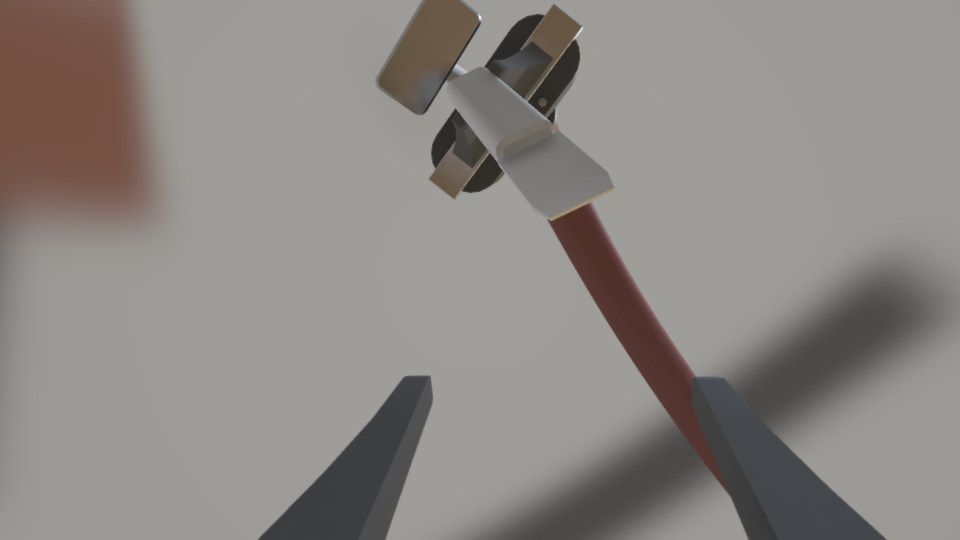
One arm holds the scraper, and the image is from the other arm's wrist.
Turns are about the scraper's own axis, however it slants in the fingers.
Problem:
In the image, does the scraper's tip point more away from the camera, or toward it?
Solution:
toward
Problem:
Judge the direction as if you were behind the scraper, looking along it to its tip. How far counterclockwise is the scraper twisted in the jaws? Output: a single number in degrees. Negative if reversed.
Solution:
31
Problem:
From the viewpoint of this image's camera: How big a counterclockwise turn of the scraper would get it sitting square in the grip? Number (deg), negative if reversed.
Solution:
31
